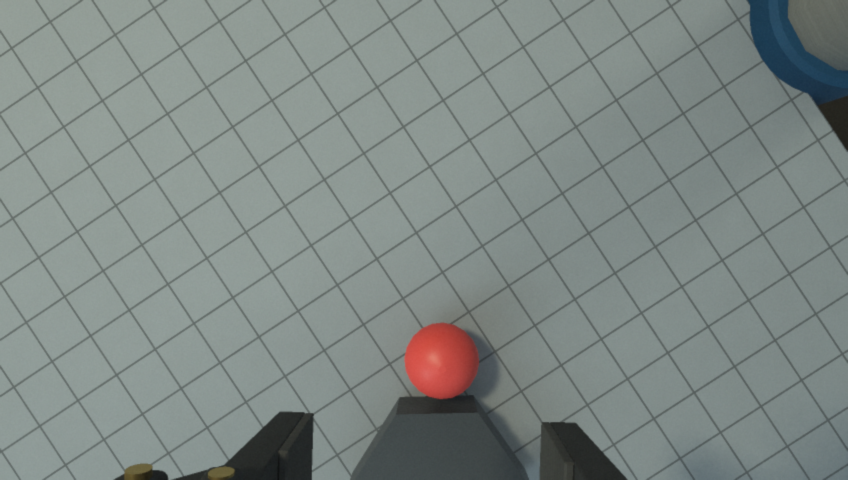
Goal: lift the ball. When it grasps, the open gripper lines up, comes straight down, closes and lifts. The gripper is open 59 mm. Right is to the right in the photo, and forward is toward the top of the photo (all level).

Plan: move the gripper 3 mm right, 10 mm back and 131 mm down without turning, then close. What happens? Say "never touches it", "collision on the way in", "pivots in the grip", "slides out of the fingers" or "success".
slides out of the fingers

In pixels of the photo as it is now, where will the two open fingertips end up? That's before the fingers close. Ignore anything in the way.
(377, 367) and (495, 372)

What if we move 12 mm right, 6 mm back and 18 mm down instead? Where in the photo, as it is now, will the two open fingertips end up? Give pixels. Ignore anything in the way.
(368, 449) and (569, 457)

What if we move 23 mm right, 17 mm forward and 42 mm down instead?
(407, 352) and (583, 359)

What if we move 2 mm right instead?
(319, 454) and (545, 463)
